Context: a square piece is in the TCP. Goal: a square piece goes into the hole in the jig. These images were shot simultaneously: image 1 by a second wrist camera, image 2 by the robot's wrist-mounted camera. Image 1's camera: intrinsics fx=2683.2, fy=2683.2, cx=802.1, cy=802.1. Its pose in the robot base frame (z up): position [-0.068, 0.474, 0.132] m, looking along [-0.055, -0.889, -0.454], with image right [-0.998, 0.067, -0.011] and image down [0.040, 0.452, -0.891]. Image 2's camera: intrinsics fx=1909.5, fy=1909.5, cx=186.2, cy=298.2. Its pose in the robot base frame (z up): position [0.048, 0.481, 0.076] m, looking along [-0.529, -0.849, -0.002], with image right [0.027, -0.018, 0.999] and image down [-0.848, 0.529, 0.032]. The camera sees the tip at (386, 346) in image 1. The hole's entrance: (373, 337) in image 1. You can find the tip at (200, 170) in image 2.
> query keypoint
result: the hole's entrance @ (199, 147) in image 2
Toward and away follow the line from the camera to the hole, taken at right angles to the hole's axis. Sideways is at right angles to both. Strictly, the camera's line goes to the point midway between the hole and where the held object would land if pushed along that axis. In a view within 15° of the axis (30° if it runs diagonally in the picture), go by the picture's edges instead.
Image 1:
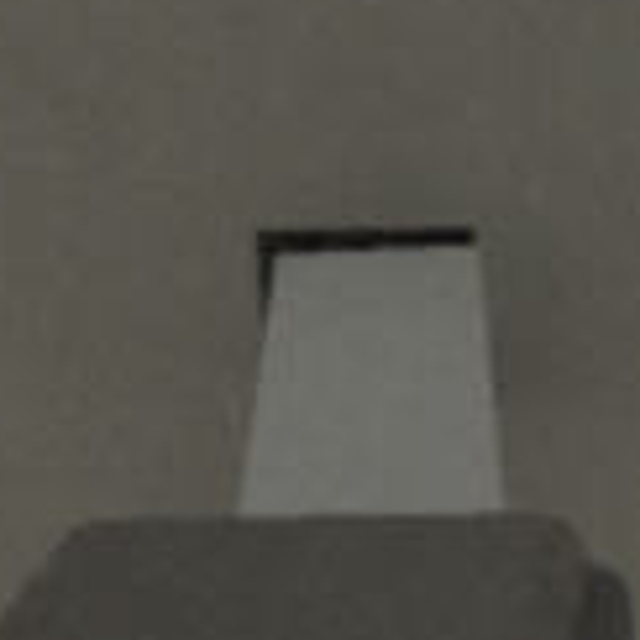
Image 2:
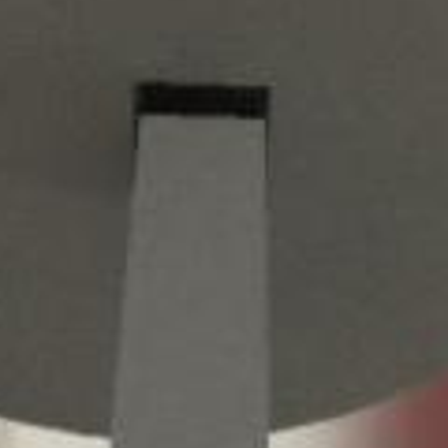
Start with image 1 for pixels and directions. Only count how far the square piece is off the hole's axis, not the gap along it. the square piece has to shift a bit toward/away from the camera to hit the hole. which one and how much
away, 0.8 mm
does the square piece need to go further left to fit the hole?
yes
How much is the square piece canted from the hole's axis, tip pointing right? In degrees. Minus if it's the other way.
-6
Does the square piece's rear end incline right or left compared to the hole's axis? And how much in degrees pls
Right, 6 degrees
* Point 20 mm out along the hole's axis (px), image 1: (335, 432)
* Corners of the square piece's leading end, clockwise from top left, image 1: (277, 255), (478, 245), (492, 434), (297, 445)
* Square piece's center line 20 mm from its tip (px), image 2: (196, 274)
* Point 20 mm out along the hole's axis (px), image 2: (196, 230)
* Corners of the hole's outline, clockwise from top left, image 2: (133, 83), (269, 87), (262, 208), (131, 204)
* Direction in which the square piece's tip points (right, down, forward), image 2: [0.03, -0.58, 0.81]
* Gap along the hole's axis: 3.2 mm
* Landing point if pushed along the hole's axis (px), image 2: (201, 158)
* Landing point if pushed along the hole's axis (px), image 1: (392, 333)
